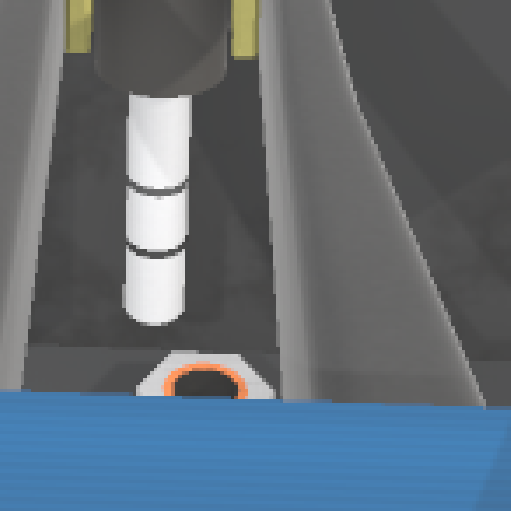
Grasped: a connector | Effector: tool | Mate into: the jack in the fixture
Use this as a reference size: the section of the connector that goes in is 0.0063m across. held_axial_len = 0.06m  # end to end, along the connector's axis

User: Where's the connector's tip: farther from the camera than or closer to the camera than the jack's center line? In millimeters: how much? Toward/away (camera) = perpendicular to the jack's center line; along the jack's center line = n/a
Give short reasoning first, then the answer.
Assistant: Leading end at [154, 312], jack at [205, 389]
Gap along the axis ≈ 7.0 mm
Pushed straight in, it lands at [152, 366]
Its miss has a component of 20.0 px farther from the camera
Scale that way ≈ 5.79 px/mm
Offset = 20.0 / 5.79 = 3.5 mm
Answer: 3.5 mm farther
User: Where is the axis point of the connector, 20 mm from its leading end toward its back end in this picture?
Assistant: [158, 151]
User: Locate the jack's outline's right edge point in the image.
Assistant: [238, 390]
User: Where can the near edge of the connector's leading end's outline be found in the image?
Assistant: [153, 325]
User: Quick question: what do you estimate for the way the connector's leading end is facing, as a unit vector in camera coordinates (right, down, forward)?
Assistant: [-0.02, 0.92, 0.38]
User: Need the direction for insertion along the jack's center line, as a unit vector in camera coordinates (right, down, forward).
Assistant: [-0.02, 0.92, 0.38]
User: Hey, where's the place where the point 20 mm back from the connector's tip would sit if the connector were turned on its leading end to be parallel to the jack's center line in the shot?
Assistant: [158, 151]
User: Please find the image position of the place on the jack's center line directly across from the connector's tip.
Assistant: [207, 334]
